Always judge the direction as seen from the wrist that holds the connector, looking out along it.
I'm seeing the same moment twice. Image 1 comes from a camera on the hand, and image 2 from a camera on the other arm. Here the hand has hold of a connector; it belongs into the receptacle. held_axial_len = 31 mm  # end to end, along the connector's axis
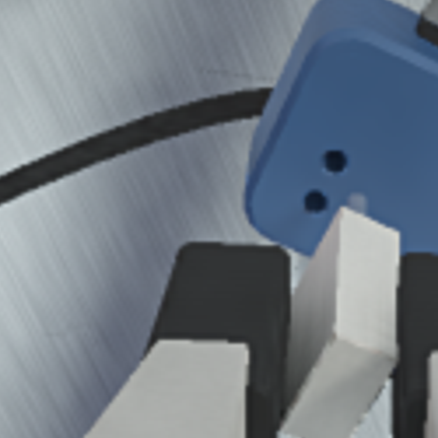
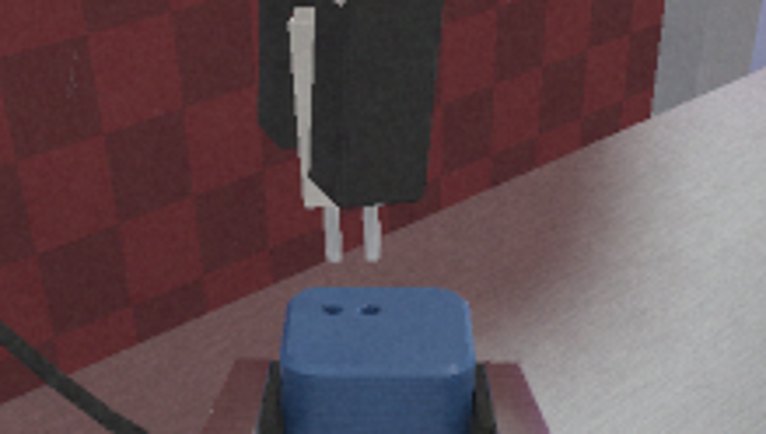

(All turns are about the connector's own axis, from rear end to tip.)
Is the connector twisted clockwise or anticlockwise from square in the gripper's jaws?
clockwise
